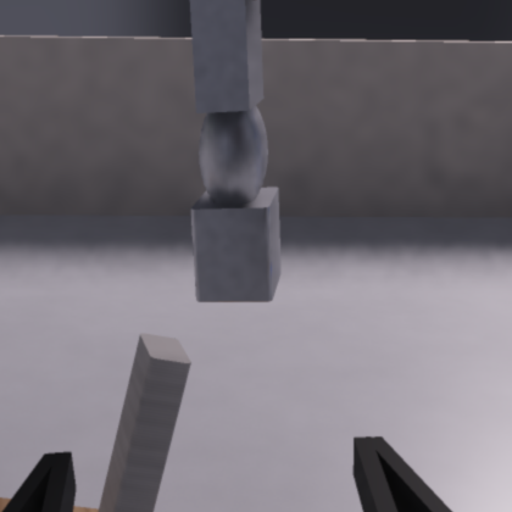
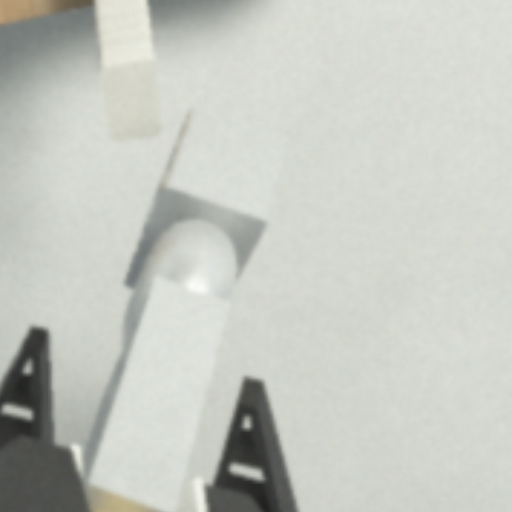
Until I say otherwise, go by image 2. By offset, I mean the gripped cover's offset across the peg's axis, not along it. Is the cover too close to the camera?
No.
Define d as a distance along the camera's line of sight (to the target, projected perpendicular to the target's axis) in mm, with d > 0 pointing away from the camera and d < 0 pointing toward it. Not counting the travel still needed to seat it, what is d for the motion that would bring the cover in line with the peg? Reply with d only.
-3.8
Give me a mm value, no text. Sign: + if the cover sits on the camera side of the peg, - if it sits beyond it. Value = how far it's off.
-3.8
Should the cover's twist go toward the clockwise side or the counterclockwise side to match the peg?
counterclockwise
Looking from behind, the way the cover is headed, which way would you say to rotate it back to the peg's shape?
Counterclockwise.
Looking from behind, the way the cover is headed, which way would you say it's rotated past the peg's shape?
Clockwise.
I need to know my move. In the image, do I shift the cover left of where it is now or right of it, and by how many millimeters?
Left of it, 11.6 mm
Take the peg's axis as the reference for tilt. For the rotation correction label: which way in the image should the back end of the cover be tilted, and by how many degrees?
Right, 17°
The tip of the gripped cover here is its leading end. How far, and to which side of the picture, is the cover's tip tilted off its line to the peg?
17° to the right
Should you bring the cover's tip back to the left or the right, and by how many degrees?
The left, 17°
